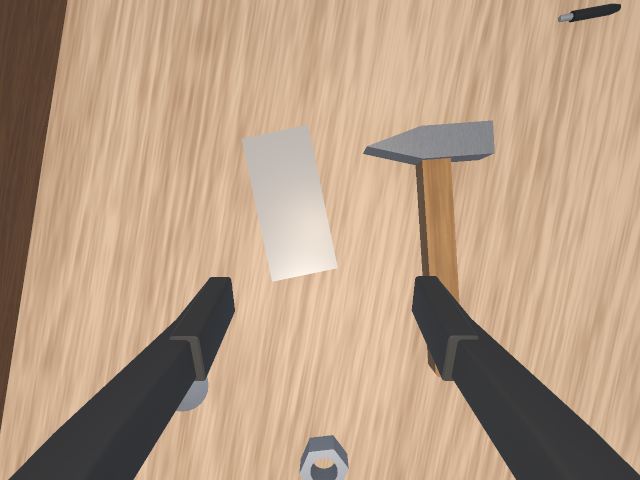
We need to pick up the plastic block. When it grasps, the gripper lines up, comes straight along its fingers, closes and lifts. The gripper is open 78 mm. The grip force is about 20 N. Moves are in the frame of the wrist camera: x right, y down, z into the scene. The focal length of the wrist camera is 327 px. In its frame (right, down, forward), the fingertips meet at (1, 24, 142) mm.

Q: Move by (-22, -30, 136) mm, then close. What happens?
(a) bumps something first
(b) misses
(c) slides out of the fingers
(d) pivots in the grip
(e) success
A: e
